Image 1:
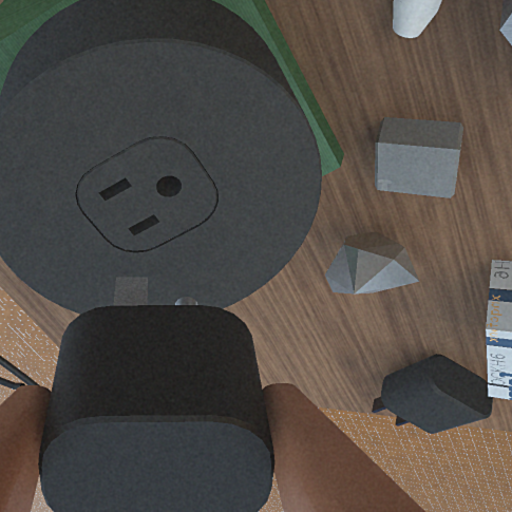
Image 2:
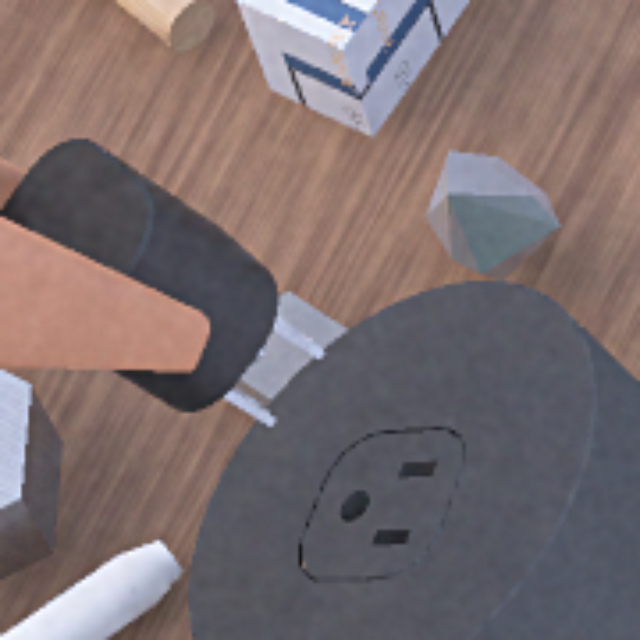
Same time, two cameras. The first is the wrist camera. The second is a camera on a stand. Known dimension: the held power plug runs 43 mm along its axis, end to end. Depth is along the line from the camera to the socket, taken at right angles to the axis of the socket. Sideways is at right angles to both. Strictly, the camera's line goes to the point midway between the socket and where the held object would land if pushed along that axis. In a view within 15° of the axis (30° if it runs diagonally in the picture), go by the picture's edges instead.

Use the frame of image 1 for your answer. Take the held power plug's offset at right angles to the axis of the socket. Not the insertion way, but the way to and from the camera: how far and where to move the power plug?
5.4 mm closer to the camera

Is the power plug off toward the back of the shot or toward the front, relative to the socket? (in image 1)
Toward the back

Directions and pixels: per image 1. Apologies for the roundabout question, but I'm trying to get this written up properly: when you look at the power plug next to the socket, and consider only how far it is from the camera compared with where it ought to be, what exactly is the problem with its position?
It's too far from the camera

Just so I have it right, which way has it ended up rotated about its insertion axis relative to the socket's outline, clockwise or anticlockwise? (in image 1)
Clockwise

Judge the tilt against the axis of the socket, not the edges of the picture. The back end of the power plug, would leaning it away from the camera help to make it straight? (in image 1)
Yes

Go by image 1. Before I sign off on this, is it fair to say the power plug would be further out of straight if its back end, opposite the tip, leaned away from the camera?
No

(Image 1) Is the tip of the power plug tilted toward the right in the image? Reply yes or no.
yes

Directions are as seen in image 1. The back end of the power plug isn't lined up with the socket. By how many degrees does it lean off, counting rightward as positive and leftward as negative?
-3°
